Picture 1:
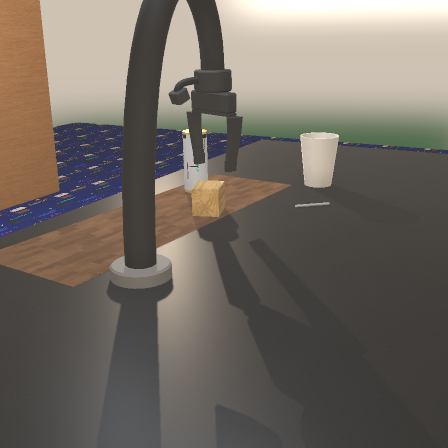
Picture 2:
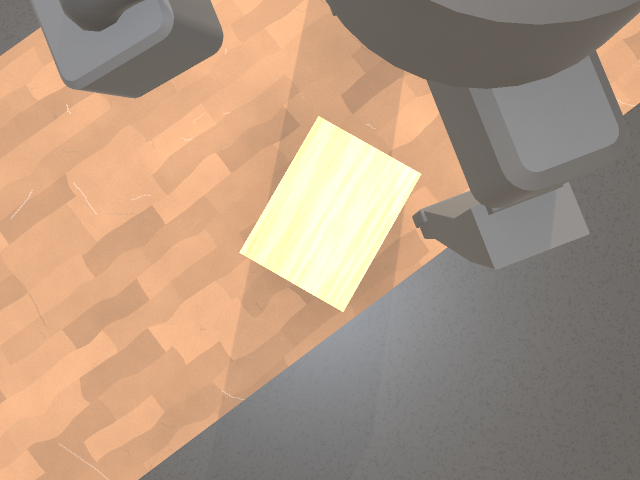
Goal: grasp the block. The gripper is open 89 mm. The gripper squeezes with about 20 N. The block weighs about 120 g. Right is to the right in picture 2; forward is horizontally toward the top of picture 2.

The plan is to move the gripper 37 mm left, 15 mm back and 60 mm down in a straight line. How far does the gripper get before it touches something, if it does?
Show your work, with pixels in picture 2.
Path of the gripper's tip: (398, 105) to (310, 166)
Height above the table: 78 mm to 18 mm
After 29 mm, a finger hits the block at (390, 229).
Answer: About 29 mm
